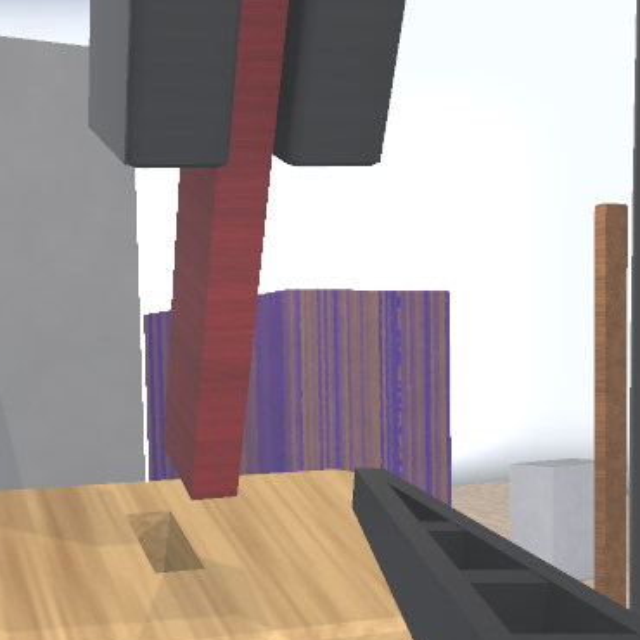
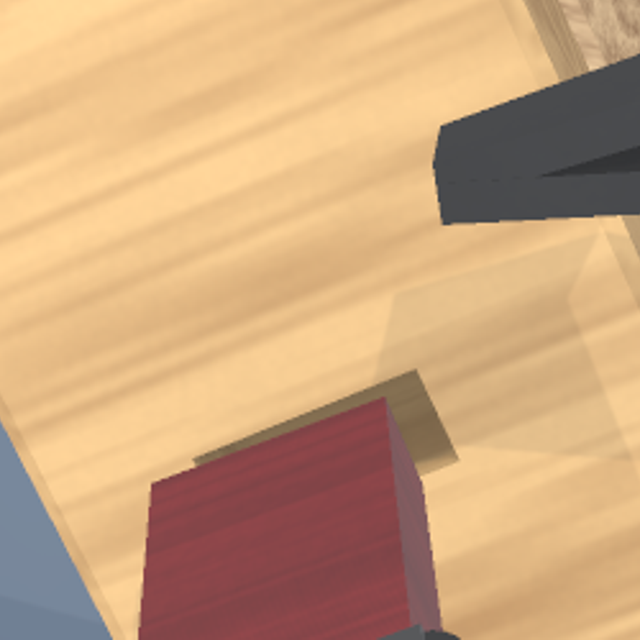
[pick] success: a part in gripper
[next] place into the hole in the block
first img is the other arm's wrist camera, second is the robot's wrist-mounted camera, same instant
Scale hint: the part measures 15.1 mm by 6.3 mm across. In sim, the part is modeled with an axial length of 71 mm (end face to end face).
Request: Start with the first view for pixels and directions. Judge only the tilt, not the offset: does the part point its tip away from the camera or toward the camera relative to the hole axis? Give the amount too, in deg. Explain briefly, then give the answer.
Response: If it were straight, the part would be seen about 63° from end-on
It's seen about 61° from end-on
Its tail end leans 63 - 61 = 2° toward the camera, so its tip points away from the camera
So: 2° away
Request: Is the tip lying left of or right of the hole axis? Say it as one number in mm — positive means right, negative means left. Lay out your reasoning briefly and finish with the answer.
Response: Tip at (198, 470), hole at (163, 540)
Gap along the axis ≈ 10.5 mm
Pushed straight in, it lands at (190, 536)
Its miss has a component of 27.3 px right
Scale that way ≈ 7.09 px/mm
Offset = 27.3 / 7.09 = 3.9 mm
So: 3.9
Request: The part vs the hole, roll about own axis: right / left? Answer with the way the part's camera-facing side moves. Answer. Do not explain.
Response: left
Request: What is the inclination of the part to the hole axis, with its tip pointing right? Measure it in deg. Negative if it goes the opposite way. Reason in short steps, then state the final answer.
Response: Tip at (198, 470)
30 mm back along its center line: (215, 258)
If it were straight, that would be at (223, 255)
The difference has a component of 7.3 px left
At about 8.13 px/mm, that's 7.3 / 8.13 = 0.9 mm
Its tail end leans asin(0.9 / 30) = 2° that way, so its tip points right
So: 2
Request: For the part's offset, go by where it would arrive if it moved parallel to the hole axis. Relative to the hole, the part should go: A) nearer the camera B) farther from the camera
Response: A
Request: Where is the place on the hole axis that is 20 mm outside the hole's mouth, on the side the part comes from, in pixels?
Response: (176, 410)
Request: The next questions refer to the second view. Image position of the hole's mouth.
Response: (325, 459)
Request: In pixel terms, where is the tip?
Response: (287, 482)
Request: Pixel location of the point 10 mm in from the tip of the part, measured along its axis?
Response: (289, 569)
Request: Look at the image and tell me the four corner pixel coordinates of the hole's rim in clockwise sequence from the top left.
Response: (192, 458), (416, 368), (460, 461), (237, 549)
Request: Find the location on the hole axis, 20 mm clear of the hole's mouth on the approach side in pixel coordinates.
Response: (317, 621)
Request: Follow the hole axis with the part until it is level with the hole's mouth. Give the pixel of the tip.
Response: (293, 405)
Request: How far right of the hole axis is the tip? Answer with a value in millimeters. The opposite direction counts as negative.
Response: -2.3
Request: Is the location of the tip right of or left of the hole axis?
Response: left
